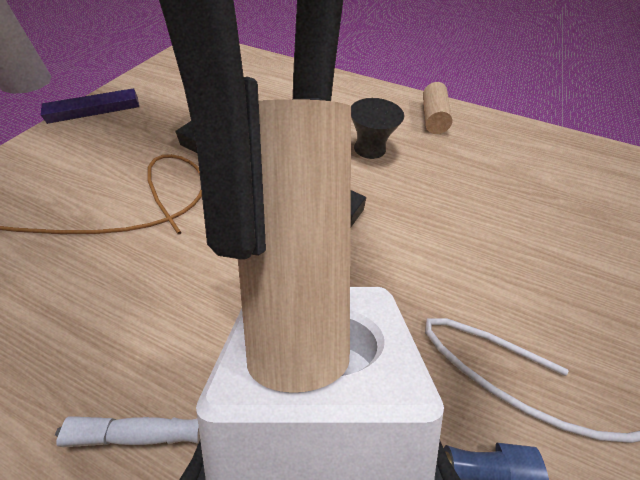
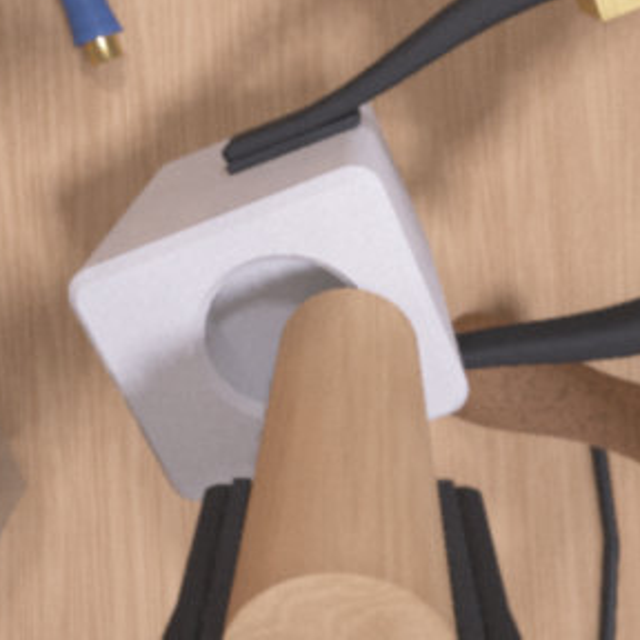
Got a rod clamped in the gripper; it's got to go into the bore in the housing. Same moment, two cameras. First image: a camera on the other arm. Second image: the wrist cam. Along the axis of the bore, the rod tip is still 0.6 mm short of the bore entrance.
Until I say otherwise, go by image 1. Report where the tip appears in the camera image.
(298, 356)
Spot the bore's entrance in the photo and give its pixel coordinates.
(322, 335)
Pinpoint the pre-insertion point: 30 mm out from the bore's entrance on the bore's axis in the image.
(322, 221)
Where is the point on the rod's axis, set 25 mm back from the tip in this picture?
(294, 252)
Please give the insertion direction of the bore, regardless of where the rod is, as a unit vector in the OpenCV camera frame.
[0.00, 0.96, 0.29]
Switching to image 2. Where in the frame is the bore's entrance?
(285, 340)
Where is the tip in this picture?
(348, 350)
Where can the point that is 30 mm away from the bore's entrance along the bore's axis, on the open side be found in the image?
(266, 468)
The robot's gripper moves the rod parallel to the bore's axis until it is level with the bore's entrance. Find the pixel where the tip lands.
(348, 349)
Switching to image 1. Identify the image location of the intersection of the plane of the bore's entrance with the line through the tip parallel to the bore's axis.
(298, 358)
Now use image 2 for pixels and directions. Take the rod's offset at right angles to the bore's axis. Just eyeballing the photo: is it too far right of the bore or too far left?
It's too far right.
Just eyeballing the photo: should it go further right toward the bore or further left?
It should go further left.
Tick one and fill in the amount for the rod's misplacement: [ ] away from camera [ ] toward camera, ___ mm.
Away from camera, 1 mm
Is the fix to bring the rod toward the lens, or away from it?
Toward the lens, 1 mm.
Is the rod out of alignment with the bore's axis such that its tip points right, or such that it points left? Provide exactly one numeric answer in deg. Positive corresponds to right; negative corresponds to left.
1
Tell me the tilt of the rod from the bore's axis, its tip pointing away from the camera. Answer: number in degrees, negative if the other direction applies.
-2
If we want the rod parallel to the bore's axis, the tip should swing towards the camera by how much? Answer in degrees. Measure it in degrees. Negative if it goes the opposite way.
-2
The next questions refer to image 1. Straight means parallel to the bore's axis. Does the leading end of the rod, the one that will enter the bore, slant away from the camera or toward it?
toward
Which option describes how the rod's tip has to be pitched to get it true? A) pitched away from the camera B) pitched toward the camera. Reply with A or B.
A
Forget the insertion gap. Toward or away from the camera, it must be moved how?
Away from the camera
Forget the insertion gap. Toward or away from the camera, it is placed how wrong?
Too much toward the camera
